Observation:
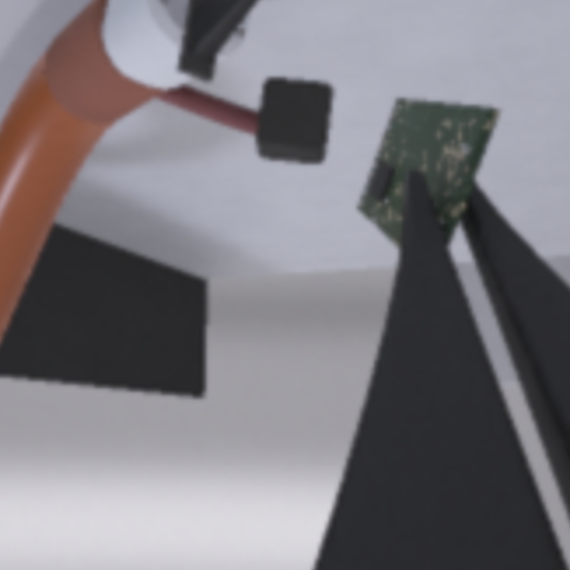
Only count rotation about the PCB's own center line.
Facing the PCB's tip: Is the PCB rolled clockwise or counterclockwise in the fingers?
counterclockwise

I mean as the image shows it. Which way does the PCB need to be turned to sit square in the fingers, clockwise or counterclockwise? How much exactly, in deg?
counterclockwise, 19°

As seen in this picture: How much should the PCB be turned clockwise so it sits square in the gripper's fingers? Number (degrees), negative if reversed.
-19
